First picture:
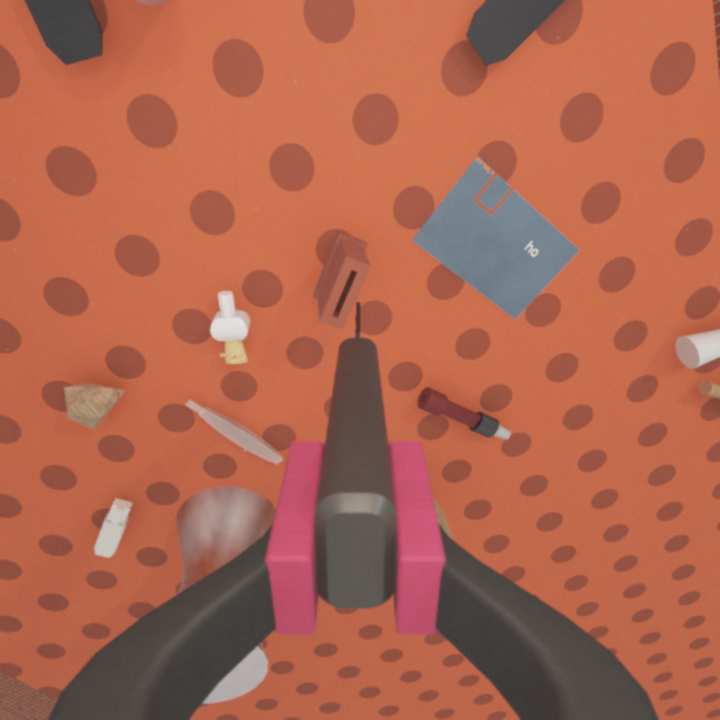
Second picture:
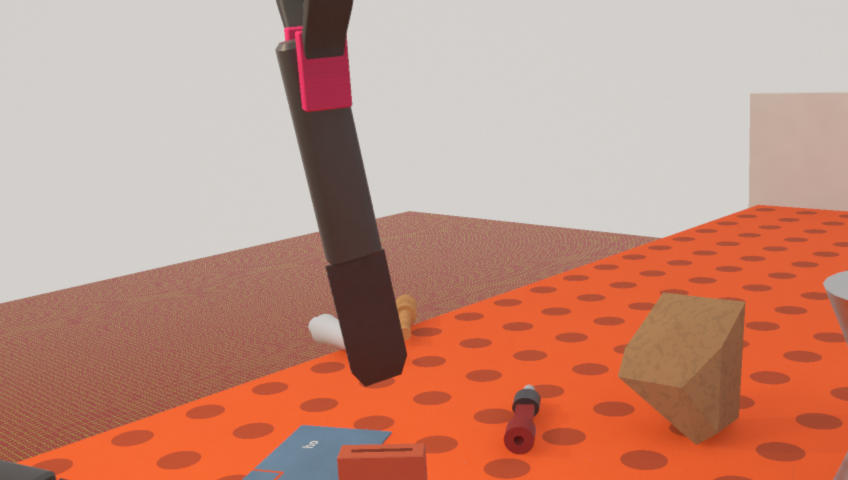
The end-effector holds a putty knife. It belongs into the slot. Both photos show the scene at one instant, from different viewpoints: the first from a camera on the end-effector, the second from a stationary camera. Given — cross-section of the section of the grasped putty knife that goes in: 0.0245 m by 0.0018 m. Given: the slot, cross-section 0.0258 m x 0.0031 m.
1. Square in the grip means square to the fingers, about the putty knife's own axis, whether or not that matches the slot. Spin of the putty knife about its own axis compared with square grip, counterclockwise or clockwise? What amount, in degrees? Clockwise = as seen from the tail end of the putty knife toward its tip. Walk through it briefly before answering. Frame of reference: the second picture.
Across its tip, its midline runs from [364, 386] to [401, 374]
Square in the fingers, that would run from [364, 386] to [401, 374]
So it's rolled about 0°
Answer: 0°

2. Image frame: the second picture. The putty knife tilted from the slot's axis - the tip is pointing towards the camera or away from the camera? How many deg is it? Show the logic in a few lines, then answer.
If it were straight, the putty knife would be seen about 70° from end-on
It's seen about 62° from end-on
Its tail end leans 70 - 62 = 8° towards the camera, so its tip points away from the camera
Answer: 8° away

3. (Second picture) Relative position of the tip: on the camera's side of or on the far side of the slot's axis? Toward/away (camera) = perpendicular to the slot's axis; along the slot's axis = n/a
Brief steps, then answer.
The second picture: tip at [383, 380], slot at [381, 450]
The first picture: tip at [358, 325], slot at [344, 294]
Let g be the gap along the axis, d the offset away from the second picture's camera, and s the offset to the right in the second picture
s ≈ 2.6 mm
In the second picture it looks 28.4 mm out along the axis: 0.92 g + 0.4 d = 28.4
In the first picture it looks 3.3 mm across the axis (right is positive): 0.9 d - 0.43 s = 3.3
Solving: g = 28.7 mm, d = 4.9 mm
Answer: Far side

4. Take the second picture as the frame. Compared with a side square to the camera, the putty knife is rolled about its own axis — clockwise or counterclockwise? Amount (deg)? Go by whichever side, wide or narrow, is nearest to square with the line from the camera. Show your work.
Across its tip, its midline runs from [364, 386] to [401, 374]
Square to the camera, that would run from [364, 384] to [402, 375]
So it's rolled about 11° counterclockwise
Answer: 11° counterclockwise

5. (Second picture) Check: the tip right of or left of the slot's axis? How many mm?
2.6 mm right

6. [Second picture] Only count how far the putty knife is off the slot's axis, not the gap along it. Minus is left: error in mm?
2.6 mm

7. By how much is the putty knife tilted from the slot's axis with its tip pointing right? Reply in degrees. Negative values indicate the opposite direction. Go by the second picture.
8

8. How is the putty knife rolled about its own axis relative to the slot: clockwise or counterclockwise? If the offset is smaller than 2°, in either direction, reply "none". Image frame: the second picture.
Counterclockwise

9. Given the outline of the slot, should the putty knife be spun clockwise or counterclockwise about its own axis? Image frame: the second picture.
Clockwise
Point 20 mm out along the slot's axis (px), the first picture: [347, 310]
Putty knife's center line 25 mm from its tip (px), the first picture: [358, 341]
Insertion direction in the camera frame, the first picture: [-0.10, -0.48, 0.87]
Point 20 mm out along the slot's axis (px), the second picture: [378, 405]
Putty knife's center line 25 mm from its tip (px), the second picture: [370, 326]
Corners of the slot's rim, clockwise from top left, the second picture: [351, 449], [412, 447], [412, 451], [350, 452]
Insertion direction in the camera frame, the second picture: [0.06, 0.98, 0.20]
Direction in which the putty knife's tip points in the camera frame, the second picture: [0.19, 0.92, 0.34]
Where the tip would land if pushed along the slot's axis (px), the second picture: [387, 444]
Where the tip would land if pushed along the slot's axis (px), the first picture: [352, 301]
